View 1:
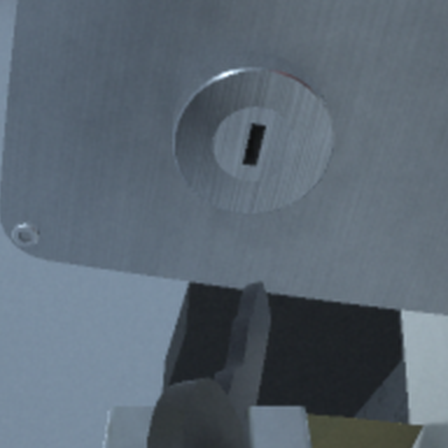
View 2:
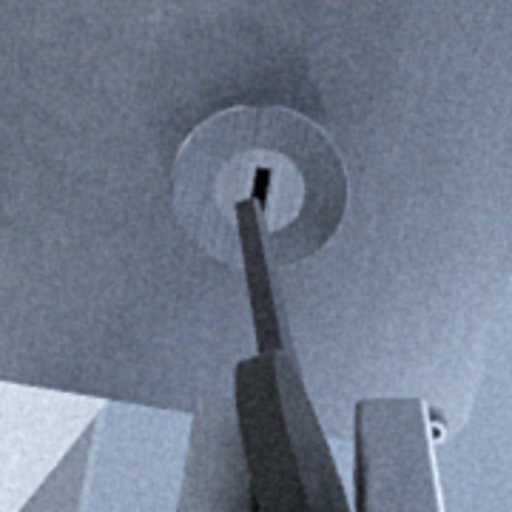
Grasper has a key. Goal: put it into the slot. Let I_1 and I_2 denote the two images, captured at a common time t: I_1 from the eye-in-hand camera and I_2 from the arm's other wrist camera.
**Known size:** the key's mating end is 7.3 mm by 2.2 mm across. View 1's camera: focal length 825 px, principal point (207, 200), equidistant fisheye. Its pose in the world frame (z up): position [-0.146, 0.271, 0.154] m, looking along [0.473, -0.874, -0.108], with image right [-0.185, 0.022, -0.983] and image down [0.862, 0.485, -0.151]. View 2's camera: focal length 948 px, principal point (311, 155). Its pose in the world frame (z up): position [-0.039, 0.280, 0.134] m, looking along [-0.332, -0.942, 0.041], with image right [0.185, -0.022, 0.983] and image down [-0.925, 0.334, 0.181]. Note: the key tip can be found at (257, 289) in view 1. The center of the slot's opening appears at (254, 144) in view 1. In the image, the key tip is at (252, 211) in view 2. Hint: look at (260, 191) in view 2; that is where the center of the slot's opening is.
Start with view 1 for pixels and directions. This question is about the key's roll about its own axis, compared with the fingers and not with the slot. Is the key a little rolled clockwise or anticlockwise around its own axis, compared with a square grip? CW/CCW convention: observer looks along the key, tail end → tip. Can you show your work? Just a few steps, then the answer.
Across its tip, its midline runs from (249, 291) to (264, 287)
Square in the fingers, that would run from (249, 289) to (265, 290)
So it's rolled about 19° anticlockwise
Answer: Anticlockwise
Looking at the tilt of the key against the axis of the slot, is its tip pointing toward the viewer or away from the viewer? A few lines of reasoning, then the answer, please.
Tip at (257, 289)
30 mm back along its center line: (229, 417)
If it were straight, that would be at (276, 447)
The difference has a component of 30.9 px toward the viewer
At about 6.45 px/mm, that's 30.9 / 6.45 = 4.8 mm
Its tail end leans asin(4.8 / 30) = 9° that way, so its tip points away from the viewer
Answer: Away
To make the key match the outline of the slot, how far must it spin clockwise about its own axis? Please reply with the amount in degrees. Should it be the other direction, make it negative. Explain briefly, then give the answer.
Across its tip, its midline runs from (249, 291) to (264, 287)
Matched to the slot, that would run from (249, 287) to (264, 291)
So it's rolled about 30° anticlockwise
Answer: +30
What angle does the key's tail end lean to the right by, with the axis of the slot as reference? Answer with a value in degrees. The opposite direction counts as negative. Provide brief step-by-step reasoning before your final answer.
Tip at (257, 289)
30 mm back along its center line: (229, 417)
If it were straight, that would be at (276, 447)
The difference has a component of 41.9 px to the left
At about 9.34 px/mm, that's 41.9 / 9.34 = 4.5 mm
Its tail end leans asin(4.5 / 30) = 9° that way, so its tip points to the right
Answer: -9
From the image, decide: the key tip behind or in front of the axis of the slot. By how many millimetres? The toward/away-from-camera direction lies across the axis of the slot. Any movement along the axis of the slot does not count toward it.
8.4 mm behind
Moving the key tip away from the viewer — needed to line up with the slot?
No
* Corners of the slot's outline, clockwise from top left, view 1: (251, 122), (266, 125), (256, 166), (241, 164)
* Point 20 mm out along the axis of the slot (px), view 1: (264, 204)
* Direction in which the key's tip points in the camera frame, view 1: [0.15, -0.36, 0.92]
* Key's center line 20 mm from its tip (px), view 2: (272, 315)
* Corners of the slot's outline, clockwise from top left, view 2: (256, 166), (272, 169), (263, 215), (247, 212)
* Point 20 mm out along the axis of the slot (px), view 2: (248, 249)
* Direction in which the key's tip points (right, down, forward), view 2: [-0.15, -0.45, 0.88]
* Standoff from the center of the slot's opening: 28.4 mm
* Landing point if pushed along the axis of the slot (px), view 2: (268, 135)
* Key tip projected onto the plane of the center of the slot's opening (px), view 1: (244, 191)
